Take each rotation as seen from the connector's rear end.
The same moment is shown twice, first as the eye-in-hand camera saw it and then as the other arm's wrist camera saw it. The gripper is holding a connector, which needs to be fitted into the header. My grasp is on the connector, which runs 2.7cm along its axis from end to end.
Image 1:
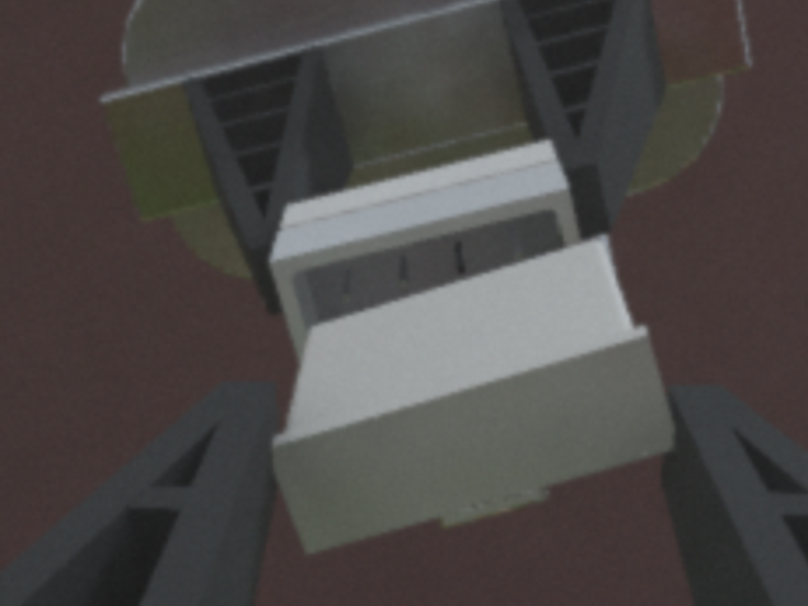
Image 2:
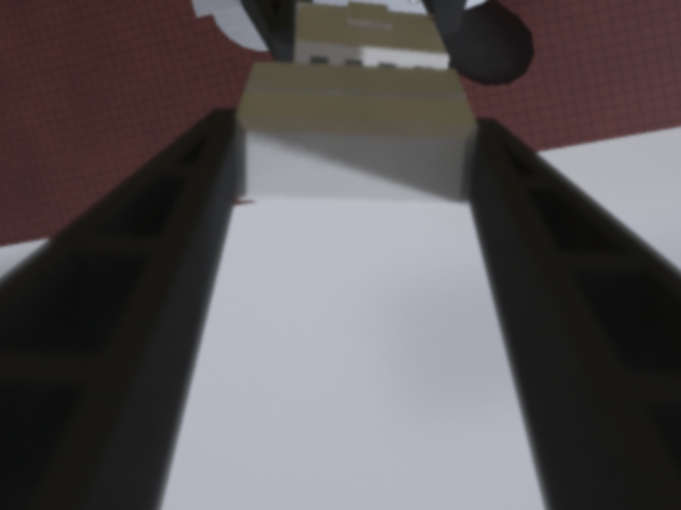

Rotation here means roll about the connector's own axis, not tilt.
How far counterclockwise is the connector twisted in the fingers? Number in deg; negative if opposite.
18.3

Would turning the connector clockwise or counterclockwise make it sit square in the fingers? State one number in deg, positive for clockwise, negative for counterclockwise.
18.3
